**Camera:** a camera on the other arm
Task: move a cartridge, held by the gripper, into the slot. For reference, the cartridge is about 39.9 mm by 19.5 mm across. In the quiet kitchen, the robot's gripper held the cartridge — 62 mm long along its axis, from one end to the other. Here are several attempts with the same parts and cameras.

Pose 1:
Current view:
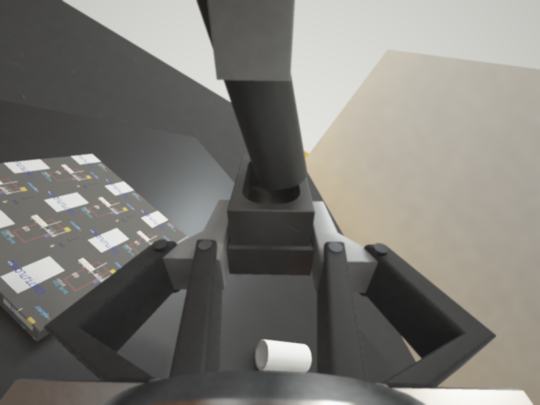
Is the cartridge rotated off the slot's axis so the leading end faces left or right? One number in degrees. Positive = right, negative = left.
14.1
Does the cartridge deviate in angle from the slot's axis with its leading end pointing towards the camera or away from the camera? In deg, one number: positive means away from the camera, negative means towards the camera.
8.1
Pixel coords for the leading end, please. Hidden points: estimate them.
x=281, y=161

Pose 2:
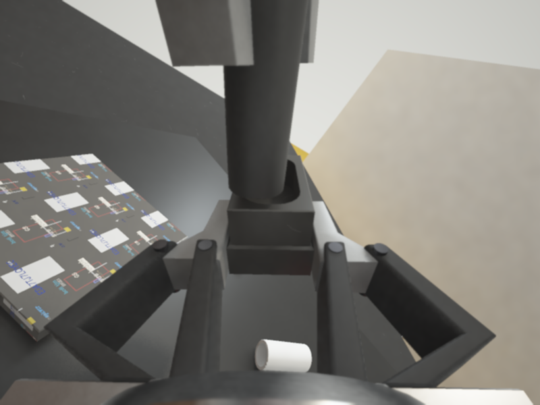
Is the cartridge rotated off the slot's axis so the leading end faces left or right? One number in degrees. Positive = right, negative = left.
-3.4
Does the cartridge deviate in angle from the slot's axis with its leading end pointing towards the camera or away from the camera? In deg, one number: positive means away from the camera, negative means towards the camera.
5.0
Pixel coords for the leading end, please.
x=256, y=168

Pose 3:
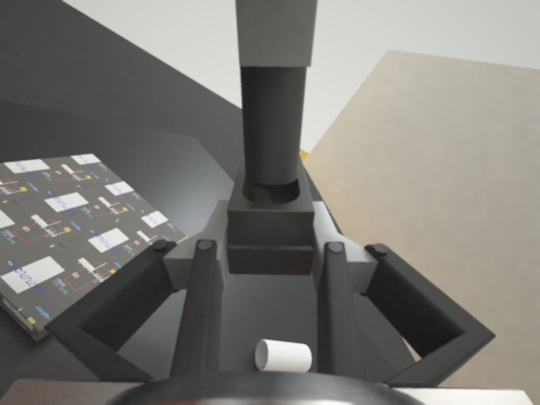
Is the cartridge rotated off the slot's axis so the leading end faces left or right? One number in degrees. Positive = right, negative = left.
0.0
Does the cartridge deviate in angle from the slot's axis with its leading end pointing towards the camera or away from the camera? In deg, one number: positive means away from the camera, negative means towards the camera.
0.0
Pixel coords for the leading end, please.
x=271, y=161

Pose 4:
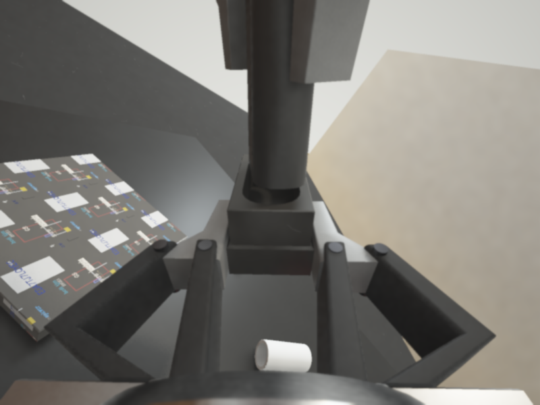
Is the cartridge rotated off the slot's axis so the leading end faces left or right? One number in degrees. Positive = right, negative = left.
-0.3
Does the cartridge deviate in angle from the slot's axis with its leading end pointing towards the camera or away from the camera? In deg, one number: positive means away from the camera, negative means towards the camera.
-6.9
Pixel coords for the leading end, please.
x=274, y=170

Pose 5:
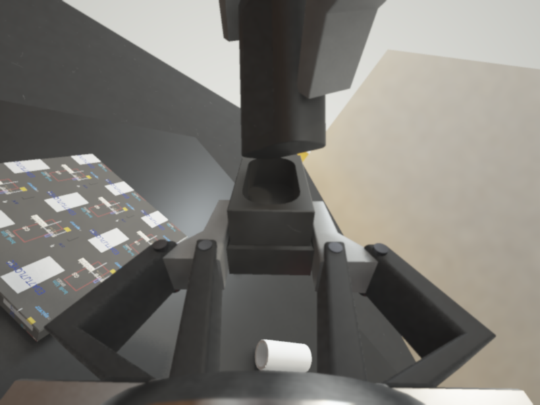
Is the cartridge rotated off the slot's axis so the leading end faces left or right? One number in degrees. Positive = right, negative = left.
2.4
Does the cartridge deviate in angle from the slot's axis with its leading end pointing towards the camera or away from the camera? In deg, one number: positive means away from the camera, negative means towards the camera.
-30.8
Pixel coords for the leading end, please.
x=279, y=152

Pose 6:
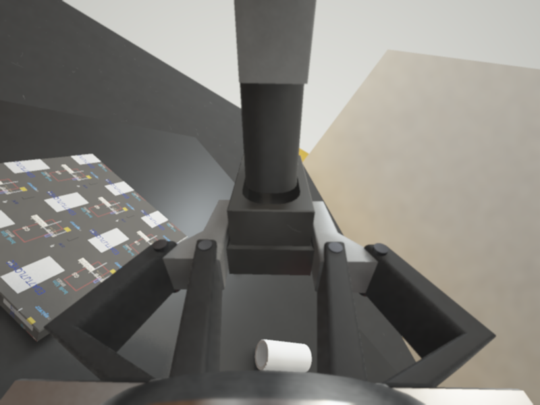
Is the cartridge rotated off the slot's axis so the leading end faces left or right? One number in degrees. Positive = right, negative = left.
0.4
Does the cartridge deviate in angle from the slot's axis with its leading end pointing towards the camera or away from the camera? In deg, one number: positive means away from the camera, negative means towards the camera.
0.1
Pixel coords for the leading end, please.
x=271, y=169

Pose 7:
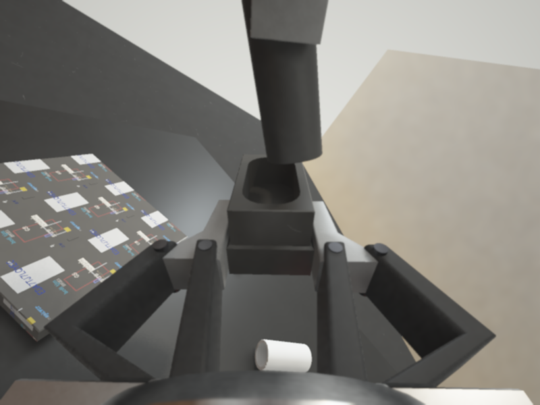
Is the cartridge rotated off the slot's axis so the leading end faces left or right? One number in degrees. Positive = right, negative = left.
9.8
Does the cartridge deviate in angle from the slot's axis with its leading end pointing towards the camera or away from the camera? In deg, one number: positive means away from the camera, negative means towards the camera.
-6.7
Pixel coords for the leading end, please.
x=292, y=148

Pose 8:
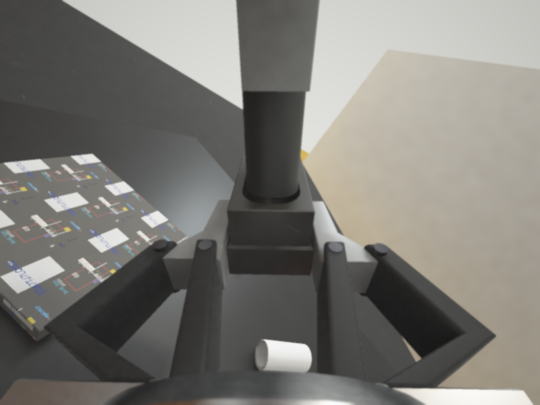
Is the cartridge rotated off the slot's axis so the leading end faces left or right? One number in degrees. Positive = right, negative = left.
0.1
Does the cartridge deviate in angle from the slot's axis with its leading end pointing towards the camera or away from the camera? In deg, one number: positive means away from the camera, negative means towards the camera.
0.1
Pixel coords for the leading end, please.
x=272, y=173
